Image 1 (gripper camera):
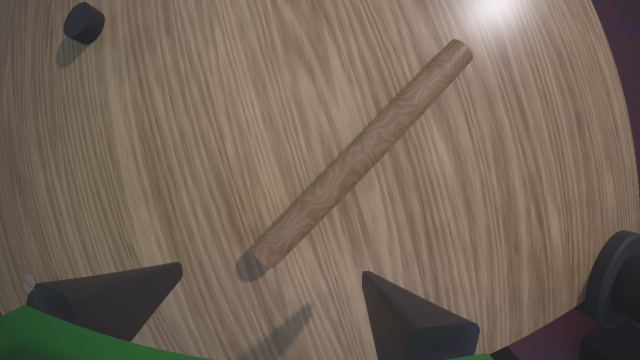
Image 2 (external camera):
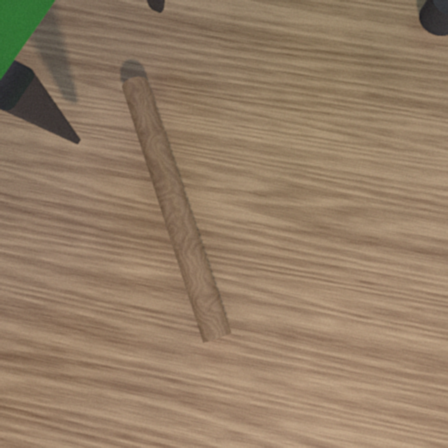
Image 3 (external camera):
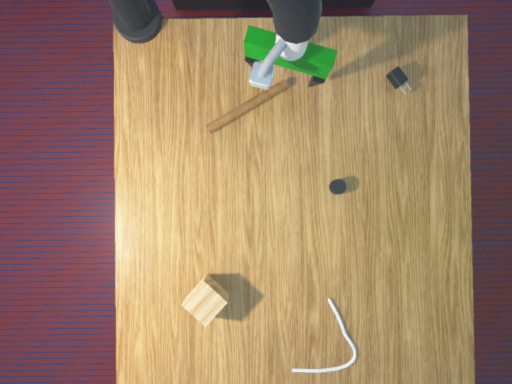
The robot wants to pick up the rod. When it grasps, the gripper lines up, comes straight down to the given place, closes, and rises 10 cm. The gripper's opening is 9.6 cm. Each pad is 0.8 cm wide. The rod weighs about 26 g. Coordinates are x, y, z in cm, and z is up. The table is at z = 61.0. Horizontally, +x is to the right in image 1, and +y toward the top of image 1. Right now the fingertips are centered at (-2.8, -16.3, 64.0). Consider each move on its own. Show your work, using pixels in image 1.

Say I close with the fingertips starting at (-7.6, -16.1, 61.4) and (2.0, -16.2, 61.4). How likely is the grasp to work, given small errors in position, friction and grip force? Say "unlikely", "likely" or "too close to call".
Open fingertips: (198, 254) and (355, 260)
Their height above the table: 0.4 cm
Way in: clear.
The fingers overlap it by 1.3 cm from their tips.
They meet a corner or a slope.
That's too steep for friction to hold.
Answer: unlikely

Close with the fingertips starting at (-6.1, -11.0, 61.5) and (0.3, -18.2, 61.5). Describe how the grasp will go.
Open fingertips: (218, 172) and (327, 291)
Their height above the table: 0.5 cm
Way in: clear.
The fingers overlap it by 1.3 cm from their tips.
Width at the pads: 1.7 cm
Once gripped, the pads press on it head-on.
Weight: about 26 g
Center of mass: (369, 147), 7.4 cm horizontally from the middle of where it's gripped
The pads can hold that.
Answer: It's held firmly, and lifts cleanly.

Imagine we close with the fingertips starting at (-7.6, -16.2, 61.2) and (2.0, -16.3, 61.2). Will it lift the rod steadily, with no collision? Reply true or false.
Open fingertips: (201, 255) and (356, 261)
Their height above the table: 0.2 cm
Way in: clear.
The fingers overlap it by 1.5 cm from their tips.
They meet a corner or a slope.
That's too steep for friction to hold.
Answer: false

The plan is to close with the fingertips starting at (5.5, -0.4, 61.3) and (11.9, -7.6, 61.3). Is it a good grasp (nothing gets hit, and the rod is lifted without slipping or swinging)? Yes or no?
Open fingertips: (408, 6) and (505, 120)
Their height above the table: 0.3 cm
Way in: clear.
The fingers overlap it by 1.4 cm from their tips.
Width at the pads: 1.7 cm
Once gripped, the pads press on it head-on.
Weight: about 26 g
Center of mass: (369, 147), 8.4 cm horizontally from the middle of where it's gripped
The pads can hold that.
Answer: Yes

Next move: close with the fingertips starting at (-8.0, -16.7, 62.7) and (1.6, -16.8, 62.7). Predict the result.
Open fingertips: (186, 269) and (350, 277)
Their height above the table: 1.7 cm
Way in: clear.
Between the pads: nothing. They close 0.2 cm to the side of it.
Answer: The fingers miss it, and close on air.

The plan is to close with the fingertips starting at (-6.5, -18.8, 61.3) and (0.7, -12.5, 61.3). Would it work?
Open fingertips: (220, 294) and (335, 198)
Their height above the table: 0.3 cm
Way in: a finger hits the rod at (333, 196).
Answer: No.

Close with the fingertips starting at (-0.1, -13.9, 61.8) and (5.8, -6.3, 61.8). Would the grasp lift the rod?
Open fingertips: (320, 224) and (421, 92)
Their height above the table: 0.8 cm
Way in: a finger hits the rod at (429, 86).
Answer: No
